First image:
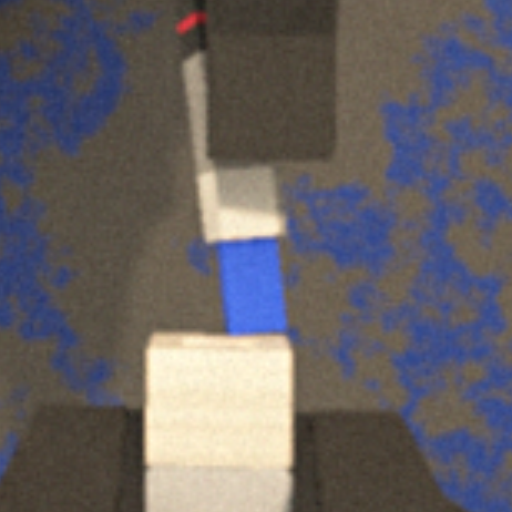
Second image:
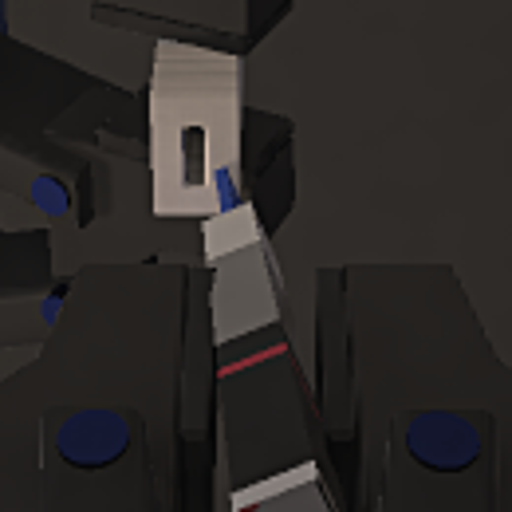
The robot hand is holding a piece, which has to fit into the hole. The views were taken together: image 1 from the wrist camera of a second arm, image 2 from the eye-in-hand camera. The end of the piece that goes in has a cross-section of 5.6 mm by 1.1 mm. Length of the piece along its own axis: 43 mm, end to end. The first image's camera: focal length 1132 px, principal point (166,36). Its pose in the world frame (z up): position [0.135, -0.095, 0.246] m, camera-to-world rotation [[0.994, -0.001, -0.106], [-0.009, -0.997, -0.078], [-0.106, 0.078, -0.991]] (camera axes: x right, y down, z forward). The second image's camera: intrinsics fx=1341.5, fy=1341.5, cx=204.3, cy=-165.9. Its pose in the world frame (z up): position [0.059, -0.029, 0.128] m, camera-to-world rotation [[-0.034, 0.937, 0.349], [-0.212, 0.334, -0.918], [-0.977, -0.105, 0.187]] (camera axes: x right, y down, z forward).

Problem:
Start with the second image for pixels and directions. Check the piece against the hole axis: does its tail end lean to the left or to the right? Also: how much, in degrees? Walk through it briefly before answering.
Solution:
Tip at (231,192)
30 mm back along its center line: (273,408)
If it were straight, that would be at (223,449)
The difference has a component of 46.9 px to the right
At about 14.41 px/mm, that's 46.9 / 14.41 = 3.3 mm
Its tail end leans asin(3.3 / 30) = 6° that way, so its tip points to the left
Final answer: 6° right
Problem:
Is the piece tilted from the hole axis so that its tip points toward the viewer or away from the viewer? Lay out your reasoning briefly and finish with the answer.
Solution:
If it were straight, the piece would be seen about 35° from end-on
It's seen about 29° from end-on
Its tail end leans 35 - 29 = 6° toward the viewer, so its tip points away from the viewer
Final answer: Away
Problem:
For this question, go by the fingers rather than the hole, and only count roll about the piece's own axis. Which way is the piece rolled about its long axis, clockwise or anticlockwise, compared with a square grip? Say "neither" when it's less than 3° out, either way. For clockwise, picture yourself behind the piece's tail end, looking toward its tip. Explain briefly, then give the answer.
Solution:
Across its tip, its midline runs from (225,194) to (236,190)
Square in the fingers, that would run from (224,192) to (237,192)
So it's rolled about 21° anticlockwise
Final answer: Anticlockwise
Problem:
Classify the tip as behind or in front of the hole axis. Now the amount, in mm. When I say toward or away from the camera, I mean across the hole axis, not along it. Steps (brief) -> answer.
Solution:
The second image: tip at (231,192), hole at (195,157)
The first image: tip at (256,332), hole at (219,342)
Let g be the gap along the axis, d the offset away from the second image's camera, and s the offset to the right in the second image
s ≈ 3.4 mm
In the second image it looks 2.8 mm out along the axis: 0.56 g + 0.83 d - 0.02 s = 2.8
In the first image it looks 0.9 mm out along the axis: 0.99 g - 0.01 d + 0.16 s = 0.9
Solving: g = 0.4 mm, d = 3.2 mm
Final answer: 3.2 mm behind
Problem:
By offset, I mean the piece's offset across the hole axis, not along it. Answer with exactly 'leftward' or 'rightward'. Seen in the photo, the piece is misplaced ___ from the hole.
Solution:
rightward
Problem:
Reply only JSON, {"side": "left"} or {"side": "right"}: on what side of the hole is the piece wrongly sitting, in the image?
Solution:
{"side": "right"}
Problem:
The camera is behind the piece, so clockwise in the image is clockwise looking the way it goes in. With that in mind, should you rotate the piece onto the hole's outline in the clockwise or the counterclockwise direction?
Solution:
Rotate it in the clockwise direction.
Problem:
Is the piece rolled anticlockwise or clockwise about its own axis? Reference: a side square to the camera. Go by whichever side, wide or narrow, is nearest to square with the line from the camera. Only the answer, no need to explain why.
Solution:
Anticlockwise
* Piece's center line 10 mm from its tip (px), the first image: (244,223)
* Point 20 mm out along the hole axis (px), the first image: (220,117)
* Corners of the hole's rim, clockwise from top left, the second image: (184,128), (203,128), (205,186), (186,186)
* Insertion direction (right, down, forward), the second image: [0.04, -0.35, 0.94]
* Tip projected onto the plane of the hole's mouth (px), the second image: (231,189)
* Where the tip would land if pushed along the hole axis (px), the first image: (256,337)
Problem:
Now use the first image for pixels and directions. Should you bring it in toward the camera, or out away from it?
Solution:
In toward the camera
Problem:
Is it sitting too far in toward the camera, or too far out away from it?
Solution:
Too far out away from it
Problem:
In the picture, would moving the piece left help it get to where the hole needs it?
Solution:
Yes
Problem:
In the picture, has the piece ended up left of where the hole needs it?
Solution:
No
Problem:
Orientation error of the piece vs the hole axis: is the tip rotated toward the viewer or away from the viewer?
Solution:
Toward
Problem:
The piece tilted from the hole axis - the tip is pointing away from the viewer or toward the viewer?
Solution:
Toward
